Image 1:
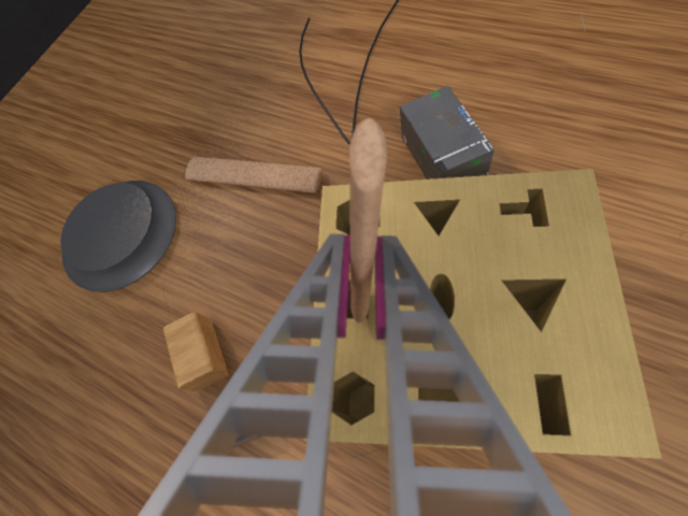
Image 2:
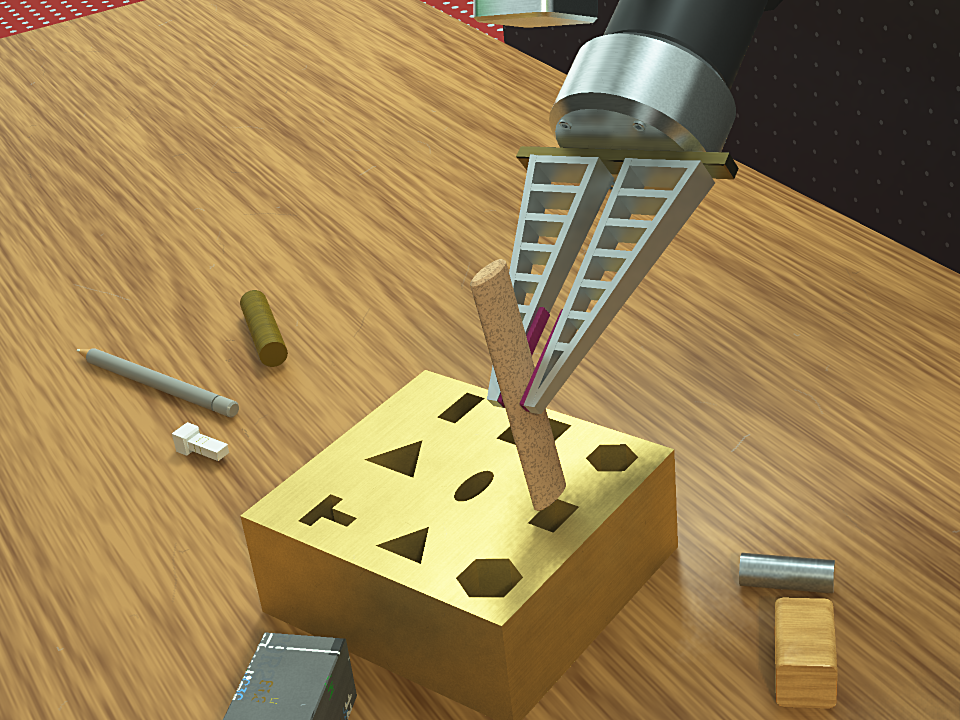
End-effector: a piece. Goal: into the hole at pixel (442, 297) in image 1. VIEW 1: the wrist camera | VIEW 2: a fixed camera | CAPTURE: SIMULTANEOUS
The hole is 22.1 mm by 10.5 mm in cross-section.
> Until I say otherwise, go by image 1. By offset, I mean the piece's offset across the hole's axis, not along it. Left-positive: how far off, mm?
35 mm

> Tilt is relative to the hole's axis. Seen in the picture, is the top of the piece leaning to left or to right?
right
